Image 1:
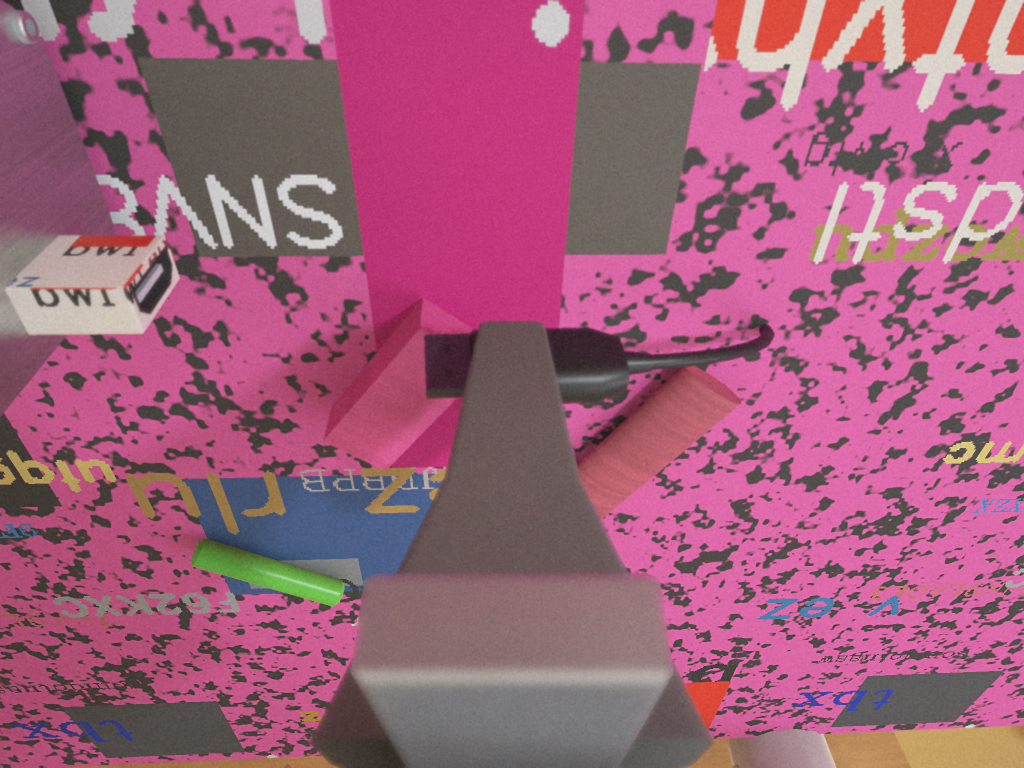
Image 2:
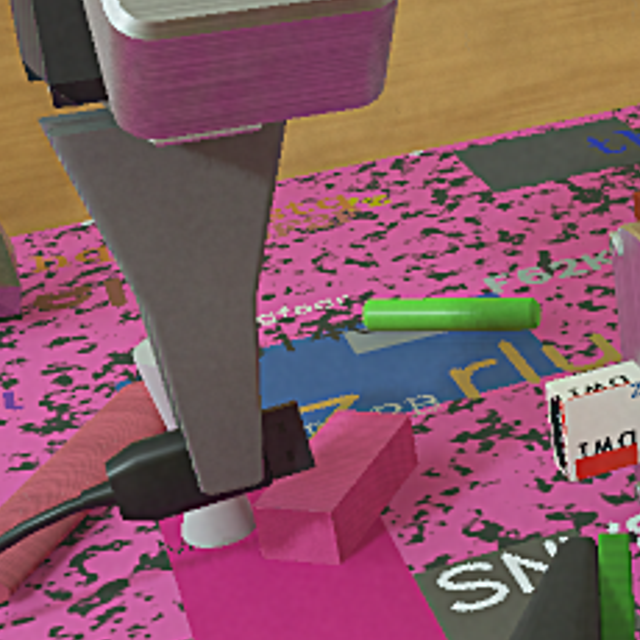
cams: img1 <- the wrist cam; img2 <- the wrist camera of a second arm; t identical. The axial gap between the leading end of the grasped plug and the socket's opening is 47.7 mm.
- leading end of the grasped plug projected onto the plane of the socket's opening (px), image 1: [168, 371]
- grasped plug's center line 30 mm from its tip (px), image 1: [579, 364]
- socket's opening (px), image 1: [155, 282]
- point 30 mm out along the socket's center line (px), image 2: [415, 470]
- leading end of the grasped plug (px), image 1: [425, 368]
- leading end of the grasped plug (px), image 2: [305, 432]
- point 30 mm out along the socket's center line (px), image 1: [324, 282]

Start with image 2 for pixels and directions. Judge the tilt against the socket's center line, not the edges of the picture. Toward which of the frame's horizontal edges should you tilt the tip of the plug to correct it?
Toward the bottom edge

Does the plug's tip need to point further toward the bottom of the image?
Yes
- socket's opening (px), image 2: [557, 432]
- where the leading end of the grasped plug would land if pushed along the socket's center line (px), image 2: [529, 374]

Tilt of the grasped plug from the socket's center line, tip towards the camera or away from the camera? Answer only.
towards

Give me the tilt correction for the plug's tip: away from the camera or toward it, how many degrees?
Away from the camera, 4°
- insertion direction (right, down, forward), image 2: [0.93, -0.23, 0.29]

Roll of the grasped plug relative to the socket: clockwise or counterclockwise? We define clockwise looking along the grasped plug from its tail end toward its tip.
counterclockwise

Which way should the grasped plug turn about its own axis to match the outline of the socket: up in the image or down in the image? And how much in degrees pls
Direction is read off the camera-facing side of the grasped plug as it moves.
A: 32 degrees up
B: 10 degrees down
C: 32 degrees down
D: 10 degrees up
B

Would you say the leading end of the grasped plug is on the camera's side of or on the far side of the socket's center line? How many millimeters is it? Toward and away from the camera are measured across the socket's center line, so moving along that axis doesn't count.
far side, 10 mm

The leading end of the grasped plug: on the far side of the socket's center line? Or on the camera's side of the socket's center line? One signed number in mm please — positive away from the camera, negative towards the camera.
10

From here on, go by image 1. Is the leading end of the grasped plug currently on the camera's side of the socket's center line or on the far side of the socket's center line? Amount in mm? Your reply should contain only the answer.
far side, 3 mm

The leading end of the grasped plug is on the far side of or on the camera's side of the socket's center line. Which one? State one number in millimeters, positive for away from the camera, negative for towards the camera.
3
